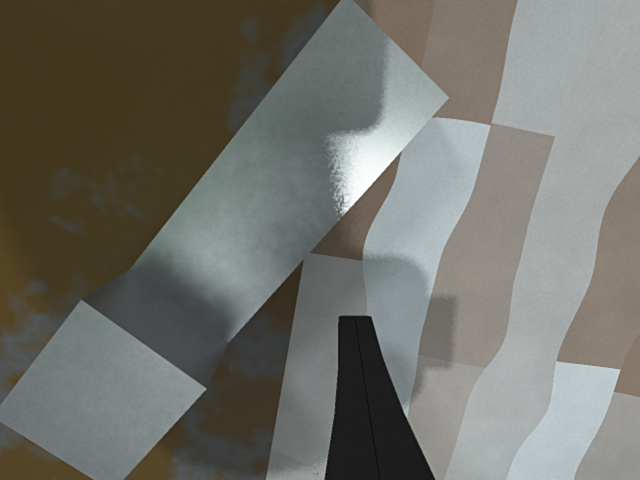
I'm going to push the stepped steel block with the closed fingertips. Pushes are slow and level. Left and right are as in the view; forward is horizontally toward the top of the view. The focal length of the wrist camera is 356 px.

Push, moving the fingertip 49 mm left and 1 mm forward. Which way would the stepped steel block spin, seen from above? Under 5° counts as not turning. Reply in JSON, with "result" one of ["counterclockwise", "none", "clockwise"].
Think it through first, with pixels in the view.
The push goes from (353, 325) to (185, 323).
In the view, it goes mostly left.
The center of mass is at (207, 275).
The push's line passes below the center of mass.
Pushing left, below the center of mass, turns it clockwise.
Answer: {"result": "clockwise"}
